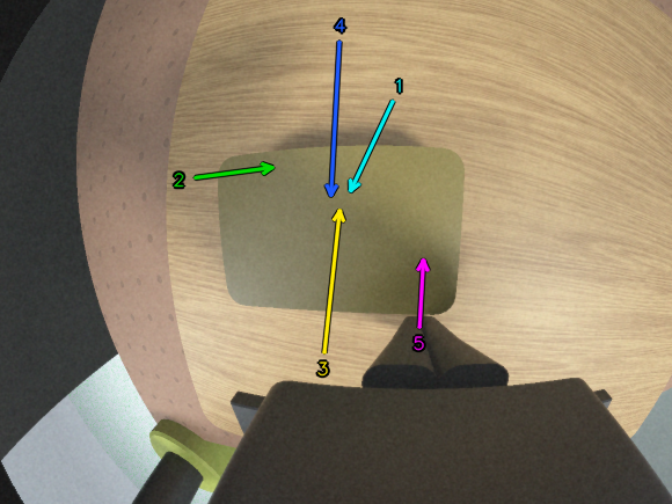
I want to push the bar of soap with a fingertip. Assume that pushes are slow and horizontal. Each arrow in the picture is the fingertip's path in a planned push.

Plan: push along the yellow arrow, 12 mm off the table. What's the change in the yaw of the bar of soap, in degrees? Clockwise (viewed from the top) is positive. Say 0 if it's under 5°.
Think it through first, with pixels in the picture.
The push goes from (324, 352) to (339, 210).
In the picture, it goes mostly up.
The center of mass is at (336, 227).
The push's line passes through the center of mass.
Pushing up, through the center of mass, slides it with almost no turn.
Answer: 0
